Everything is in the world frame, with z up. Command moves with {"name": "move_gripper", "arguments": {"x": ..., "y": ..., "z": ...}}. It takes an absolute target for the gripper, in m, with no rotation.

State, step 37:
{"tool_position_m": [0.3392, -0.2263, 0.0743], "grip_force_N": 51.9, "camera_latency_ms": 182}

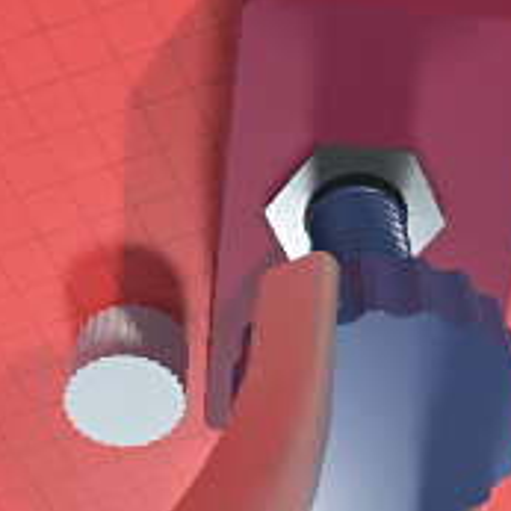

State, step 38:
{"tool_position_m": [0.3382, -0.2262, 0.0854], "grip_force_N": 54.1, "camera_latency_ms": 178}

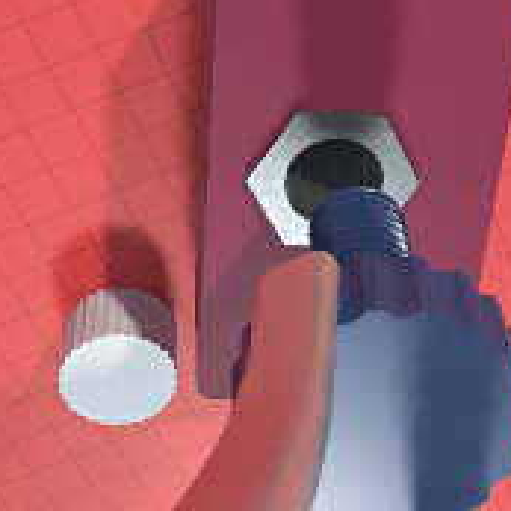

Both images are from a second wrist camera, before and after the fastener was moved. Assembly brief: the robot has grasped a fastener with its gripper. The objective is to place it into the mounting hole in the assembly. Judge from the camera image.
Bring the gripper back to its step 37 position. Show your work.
Now at [0.3382, -0.2262, 0.0854]
Move by [0.0010, -0.0001, -0.0111]
x: 0.3382 + 0.0010 = 0.3392
y: -0.2262 - 0.0001 = -0.2263
z: 0.0854 - 0.0111 = 0.0743
=> {"name": "move_gripper", "arguments": {"x": 0.3392, "y": -0.2263, "z": 0.0743}}
